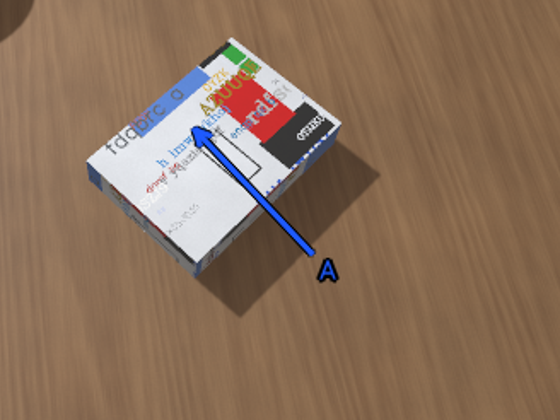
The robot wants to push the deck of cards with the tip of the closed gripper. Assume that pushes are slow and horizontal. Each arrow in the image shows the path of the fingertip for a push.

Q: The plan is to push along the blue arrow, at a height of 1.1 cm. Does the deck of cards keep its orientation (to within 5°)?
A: Yes.
